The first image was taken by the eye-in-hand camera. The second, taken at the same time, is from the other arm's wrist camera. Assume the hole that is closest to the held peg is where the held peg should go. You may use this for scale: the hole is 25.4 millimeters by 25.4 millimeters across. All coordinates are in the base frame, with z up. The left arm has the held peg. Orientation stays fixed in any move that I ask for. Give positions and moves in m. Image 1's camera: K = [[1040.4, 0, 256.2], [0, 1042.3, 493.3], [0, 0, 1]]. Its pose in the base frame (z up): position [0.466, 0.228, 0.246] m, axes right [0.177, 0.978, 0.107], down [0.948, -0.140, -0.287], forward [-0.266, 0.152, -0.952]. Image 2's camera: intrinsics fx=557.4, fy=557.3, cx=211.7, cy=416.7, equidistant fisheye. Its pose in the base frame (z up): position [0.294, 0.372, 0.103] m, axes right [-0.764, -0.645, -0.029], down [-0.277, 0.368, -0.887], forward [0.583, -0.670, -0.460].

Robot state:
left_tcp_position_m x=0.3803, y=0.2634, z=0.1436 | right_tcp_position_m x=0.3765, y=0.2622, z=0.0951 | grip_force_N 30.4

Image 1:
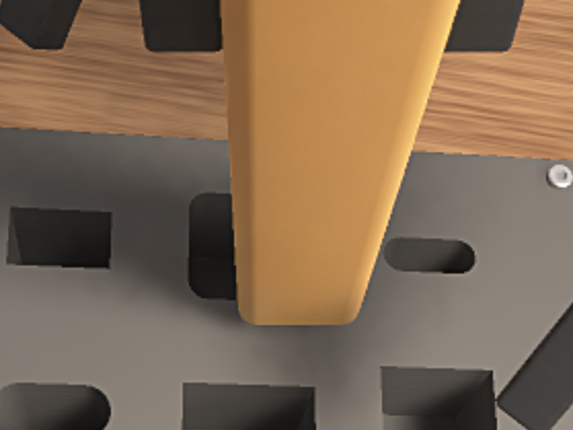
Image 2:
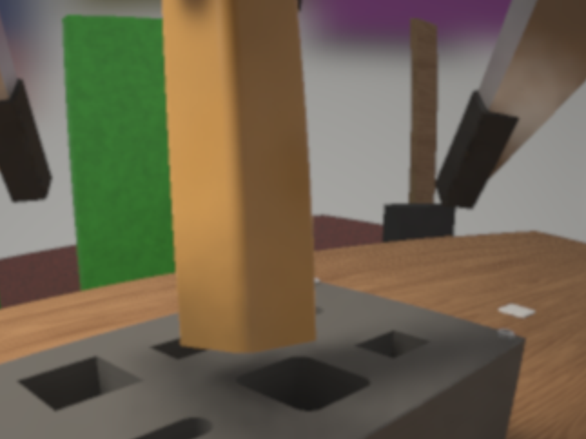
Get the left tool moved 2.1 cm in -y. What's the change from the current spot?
x=0.0000, y=-0.0210, z=0.0000
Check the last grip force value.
30.4 N
